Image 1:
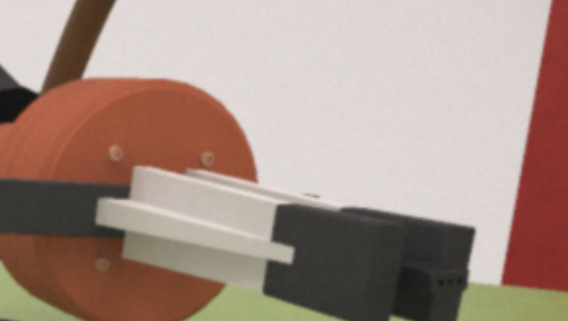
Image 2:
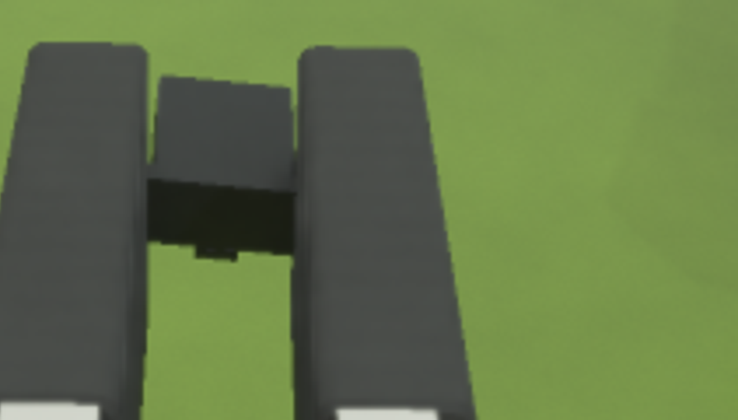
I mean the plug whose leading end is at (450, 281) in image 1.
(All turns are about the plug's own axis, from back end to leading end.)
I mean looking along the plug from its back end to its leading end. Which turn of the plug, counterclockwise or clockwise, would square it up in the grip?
counterclockwise

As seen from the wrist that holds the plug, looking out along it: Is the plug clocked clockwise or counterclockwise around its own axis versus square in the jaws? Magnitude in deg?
clockwise, 5 degrees

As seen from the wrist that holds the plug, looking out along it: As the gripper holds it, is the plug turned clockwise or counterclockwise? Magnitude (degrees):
clockwise, 5 degrees

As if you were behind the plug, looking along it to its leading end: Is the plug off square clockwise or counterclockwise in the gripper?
clockwise
